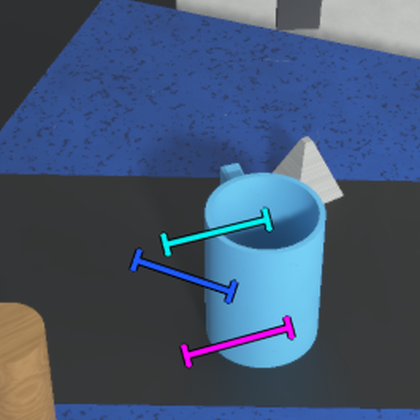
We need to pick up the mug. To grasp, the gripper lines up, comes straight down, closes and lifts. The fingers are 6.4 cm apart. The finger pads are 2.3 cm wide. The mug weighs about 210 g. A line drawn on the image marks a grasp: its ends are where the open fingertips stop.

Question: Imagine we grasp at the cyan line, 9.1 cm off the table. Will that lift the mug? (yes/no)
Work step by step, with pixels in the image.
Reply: Open fingertips: [165, 244] and [267, 219]
Way in: clear.
The fingers overlap it by 0.8 cm from their tips.
Width at the pads: 0.5 cm
Once gripped, the pads press on it about 10° from head-on.
Weight: about 210 g
Center of mass: [259, 270], 3.4 cm horizontally from the middle of where it's gripped
The pads can hold that.
Answer: yes
